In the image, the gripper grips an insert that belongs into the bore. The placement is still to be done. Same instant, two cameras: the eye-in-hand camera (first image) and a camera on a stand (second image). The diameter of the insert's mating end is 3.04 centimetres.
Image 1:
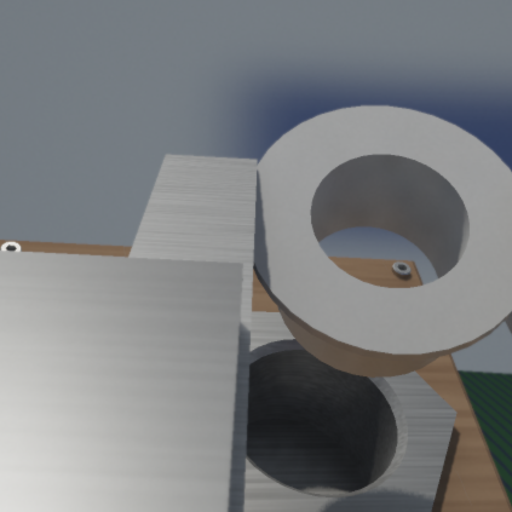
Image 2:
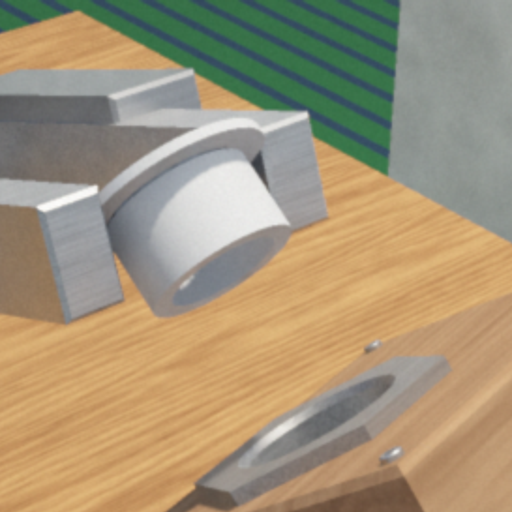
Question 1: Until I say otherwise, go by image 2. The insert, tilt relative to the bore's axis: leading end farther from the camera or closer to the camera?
Closer
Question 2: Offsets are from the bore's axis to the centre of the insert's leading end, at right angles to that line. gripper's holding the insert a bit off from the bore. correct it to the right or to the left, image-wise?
to the right
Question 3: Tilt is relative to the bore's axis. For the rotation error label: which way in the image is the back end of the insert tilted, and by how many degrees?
Left, 3°
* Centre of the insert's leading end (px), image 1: (370, 286)
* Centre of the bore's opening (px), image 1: (315, 411)
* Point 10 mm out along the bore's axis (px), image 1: (329, 375)
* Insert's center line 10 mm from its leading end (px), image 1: (379, 254)
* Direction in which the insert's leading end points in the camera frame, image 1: [-0.05, 0.59, 0.80]
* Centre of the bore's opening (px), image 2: (316, 420)
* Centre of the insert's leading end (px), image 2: (223, 271)
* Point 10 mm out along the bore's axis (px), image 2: (290, 375)
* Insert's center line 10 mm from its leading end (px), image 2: (194, 228)
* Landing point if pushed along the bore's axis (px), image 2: (310, 423)
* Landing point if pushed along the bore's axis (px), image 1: (320, 417)
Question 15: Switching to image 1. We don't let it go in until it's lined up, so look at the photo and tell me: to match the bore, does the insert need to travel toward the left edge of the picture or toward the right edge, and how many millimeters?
Toward the left edge, 1.1 mm
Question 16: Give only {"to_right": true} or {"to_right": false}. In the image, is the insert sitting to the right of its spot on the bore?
{"to_right": true}
